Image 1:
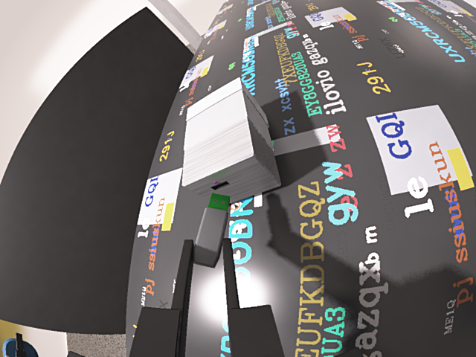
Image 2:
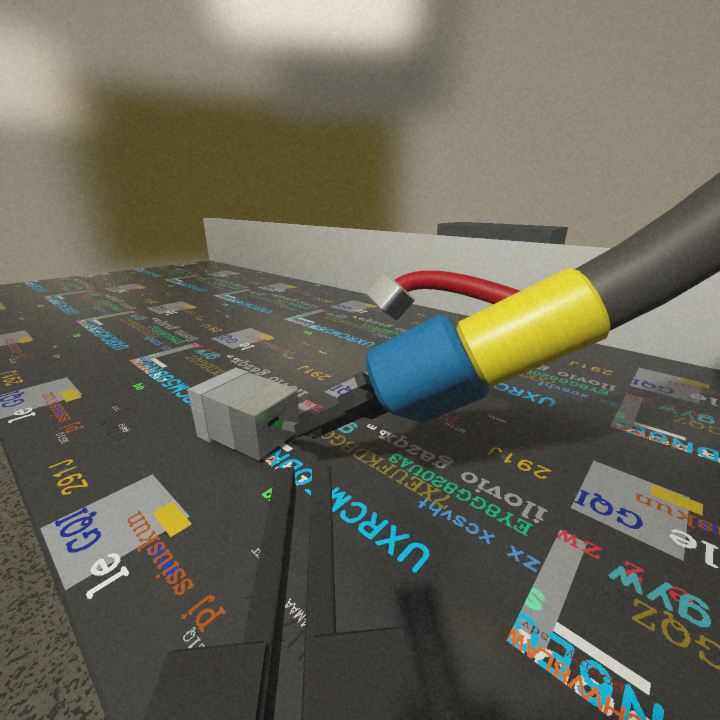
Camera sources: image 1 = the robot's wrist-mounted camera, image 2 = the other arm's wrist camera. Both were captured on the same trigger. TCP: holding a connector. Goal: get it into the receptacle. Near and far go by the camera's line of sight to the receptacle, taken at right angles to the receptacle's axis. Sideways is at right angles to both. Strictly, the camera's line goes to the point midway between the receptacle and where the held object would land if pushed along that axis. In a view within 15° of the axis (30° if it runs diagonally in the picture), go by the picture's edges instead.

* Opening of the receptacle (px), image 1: [220, 185]
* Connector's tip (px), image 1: [221, 196]
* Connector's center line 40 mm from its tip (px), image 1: [206, 255]
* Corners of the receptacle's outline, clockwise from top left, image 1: [210, 187], [226, 181], [230, 184], [215, 190]
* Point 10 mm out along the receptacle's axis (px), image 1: [221, 199]
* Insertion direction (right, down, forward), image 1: [-0.09, -0.86, 0.50]
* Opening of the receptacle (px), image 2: [273, 421]
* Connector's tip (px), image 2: [280, 424]
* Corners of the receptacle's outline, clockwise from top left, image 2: [267, 422], [278, 415], [278, 420], [268, 427]
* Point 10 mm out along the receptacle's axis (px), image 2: [282, 424]
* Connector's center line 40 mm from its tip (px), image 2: [311, 431]
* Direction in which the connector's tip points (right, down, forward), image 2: [-0.75, -0.02, 0.66]
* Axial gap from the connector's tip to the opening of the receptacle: 8 mm
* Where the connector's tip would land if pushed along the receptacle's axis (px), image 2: [273, 421]
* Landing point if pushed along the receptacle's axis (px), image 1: [220, 185]
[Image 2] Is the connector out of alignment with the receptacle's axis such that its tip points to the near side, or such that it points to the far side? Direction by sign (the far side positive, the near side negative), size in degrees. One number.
16
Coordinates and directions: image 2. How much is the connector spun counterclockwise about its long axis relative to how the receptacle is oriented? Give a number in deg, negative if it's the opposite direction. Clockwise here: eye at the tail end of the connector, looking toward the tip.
-34
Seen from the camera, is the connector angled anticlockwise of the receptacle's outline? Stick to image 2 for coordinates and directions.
No
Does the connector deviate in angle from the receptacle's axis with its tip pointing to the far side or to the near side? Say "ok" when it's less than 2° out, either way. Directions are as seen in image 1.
Far side
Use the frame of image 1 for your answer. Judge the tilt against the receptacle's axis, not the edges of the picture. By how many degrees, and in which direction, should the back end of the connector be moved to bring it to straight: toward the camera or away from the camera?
8°, away from the camera
